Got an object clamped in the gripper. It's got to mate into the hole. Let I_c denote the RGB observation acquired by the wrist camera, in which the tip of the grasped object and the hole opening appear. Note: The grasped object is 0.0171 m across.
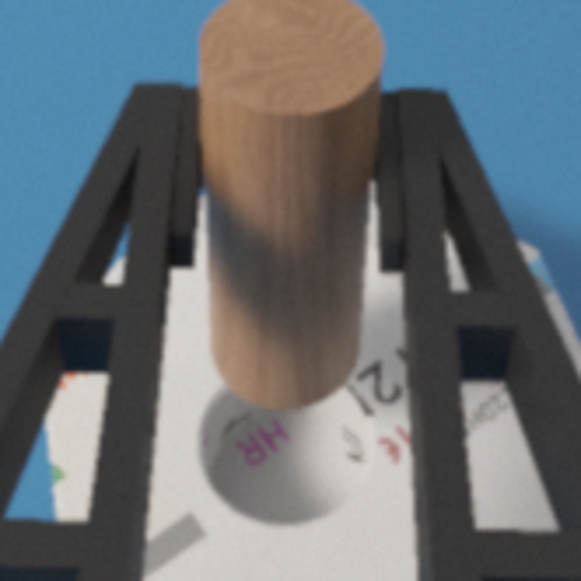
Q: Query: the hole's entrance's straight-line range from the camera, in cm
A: 17.1 cm
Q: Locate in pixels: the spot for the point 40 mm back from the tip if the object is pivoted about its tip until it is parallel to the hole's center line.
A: [278, 108]
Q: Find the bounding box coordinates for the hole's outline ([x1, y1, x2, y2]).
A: [202, 362, 370, 522]
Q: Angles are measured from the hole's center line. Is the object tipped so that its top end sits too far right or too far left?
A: right
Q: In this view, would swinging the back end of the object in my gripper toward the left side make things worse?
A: No
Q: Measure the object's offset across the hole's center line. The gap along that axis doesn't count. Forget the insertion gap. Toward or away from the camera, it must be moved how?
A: Toward the camera
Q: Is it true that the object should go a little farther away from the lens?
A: No
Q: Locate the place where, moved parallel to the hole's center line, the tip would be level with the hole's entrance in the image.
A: [286, 400]
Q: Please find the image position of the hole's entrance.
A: [286, 438]
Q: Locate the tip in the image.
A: [285, 341]
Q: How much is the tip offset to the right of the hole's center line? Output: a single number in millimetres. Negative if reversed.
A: 0.2
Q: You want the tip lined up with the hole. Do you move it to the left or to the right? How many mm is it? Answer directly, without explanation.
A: Left, 0.2 mm
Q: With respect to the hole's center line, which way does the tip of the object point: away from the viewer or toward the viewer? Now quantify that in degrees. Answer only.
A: Toward, 2 deg
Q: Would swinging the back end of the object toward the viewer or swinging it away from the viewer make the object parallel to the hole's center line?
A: Toward
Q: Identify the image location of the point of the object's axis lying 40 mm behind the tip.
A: [290, 96]
